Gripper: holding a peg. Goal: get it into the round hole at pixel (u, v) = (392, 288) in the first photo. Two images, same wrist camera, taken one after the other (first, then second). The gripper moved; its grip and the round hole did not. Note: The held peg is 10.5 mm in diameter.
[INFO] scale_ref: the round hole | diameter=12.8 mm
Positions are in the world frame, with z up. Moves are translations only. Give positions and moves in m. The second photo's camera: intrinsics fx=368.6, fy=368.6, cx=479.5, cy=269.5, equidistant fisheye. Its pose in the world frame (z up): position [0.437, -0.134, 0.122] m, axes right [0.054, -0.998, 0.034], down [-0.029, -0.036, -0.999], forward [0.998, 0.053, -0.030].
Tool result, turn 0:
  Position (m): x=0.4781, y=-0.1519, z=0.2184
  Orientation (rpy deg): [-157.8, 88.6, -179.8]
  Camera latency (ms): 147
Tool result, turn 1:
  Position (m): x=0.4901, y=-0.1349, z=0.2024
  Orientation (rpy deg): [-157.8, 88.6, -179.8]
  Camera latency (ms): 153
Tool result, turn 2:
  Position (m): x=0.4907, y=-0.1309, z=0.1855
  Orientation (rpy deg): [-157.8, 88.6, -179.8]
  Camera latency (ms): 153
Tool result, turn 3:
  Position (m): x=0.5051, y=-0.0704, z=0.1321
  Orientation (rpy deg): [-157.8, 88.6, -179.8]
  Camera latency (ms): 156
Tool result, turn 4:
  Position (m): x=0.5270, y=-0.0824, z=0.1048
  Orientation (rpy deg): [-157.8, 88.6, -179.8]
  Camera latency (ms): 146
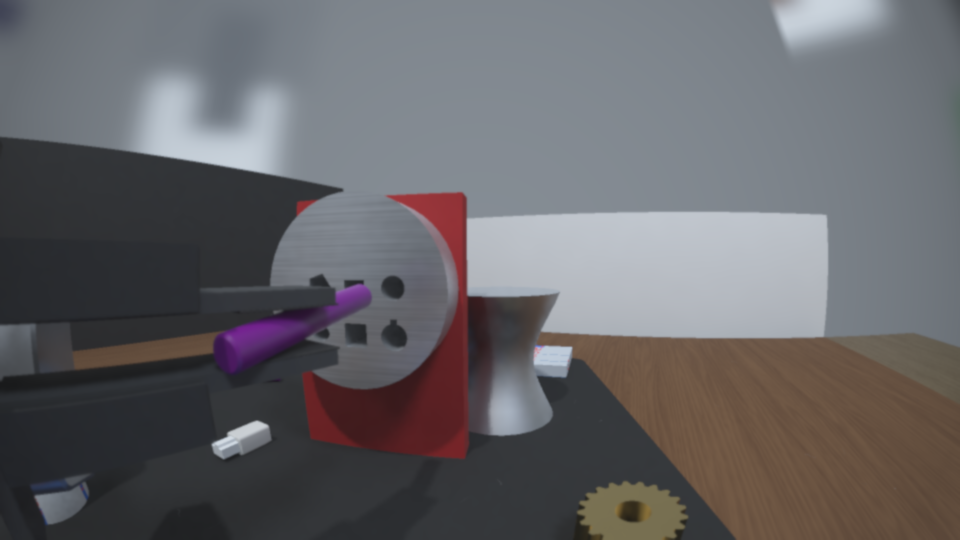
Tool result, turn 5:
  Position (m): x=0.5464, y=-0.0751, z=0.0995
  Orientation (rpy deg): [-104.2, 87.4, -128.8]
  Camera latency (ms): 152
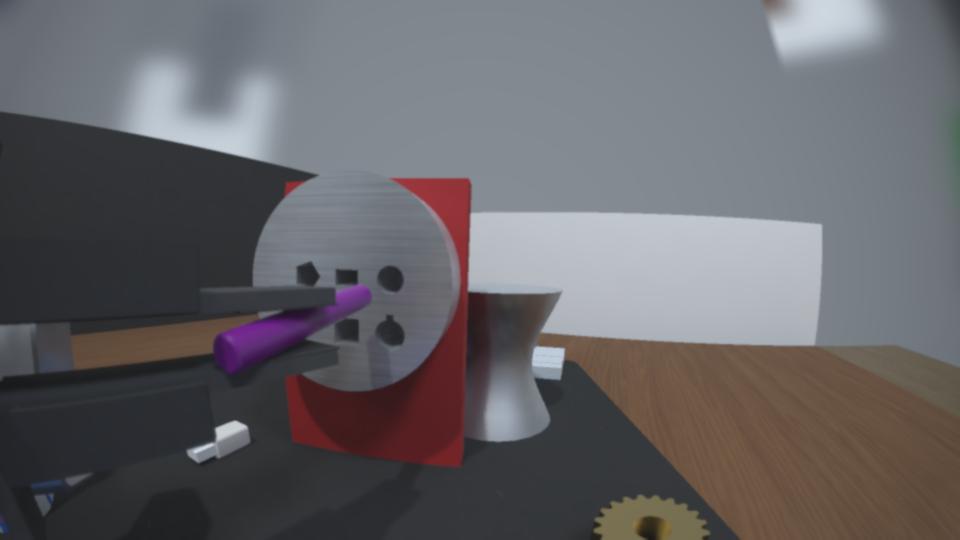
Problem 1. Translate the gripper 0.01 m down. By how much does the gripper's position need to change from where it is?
x=0.0000, y=0.0000, z=-0.0100
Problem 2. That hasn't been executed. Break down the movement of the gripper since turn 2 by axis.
x=0.0557, y=0.0558, z=-0.0860
